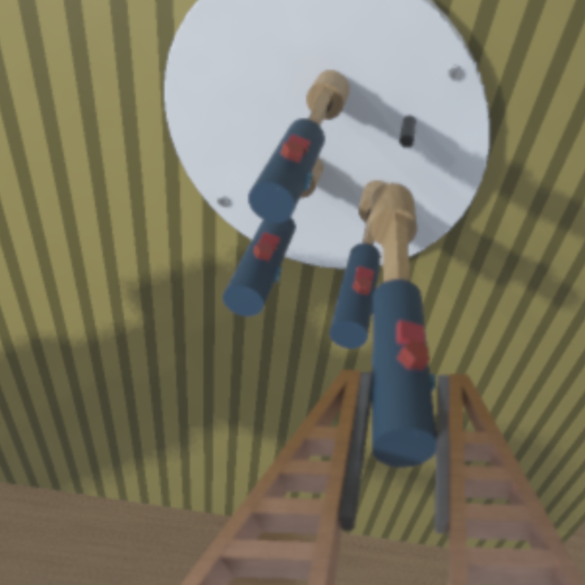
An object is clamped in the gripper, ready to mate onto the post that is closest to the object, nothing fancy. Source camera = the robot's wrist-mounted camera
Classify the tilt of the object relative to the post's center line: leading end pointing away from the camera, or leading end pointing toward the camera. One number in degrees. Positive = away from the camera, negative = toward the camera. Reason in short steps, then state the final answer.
Leading end at (392, 201)
50 mm back along its center line: (397, 301)
If it were straight, that would be at (376, 302)
The difference has a component of 4.2 px toward the camera
At about 3.06 px/mm, that's 4.2 / 3.06 = 1.4 mm
Its back end leans asin(1.4 / 50) = 2° that way, so its leading end points away from the camera
Answer: 2
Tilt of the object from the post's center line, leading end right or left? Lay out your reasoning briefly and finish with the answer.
Leading end at (392, 201)
50 mm back along its center line: (397, 301)
If it were straight, that would be at (376, 302)
The difference has a component of 20.7 px right
At about 4.07 px/mm, that's 20.7 / 4.07 = 5.1 mm
Its back end leans asin(5.1 / 50) = 6° that way, so its leading end points left
Answer: Left
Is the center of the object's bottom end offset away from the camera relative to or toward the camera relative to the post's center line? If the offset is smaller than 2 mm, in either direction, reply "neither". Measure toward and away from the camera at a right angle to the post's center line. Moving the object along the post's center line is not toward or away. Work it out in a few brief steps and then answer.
Leading end at (392, 201), post at (406, 141)
Gap along the axis ≈ 41.3 mm
Pushed straight on, it lands at (401, 147)
Its miss has a component of 6.8 px away from the camera
Scale that way ≈ 2.45 px/mm
Offset = 6.8 / 2.45 = 2.8 mm
Answer: Away
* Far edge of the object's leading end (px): (390, 219)
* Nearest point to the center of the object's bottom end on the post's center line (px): (398, 194)
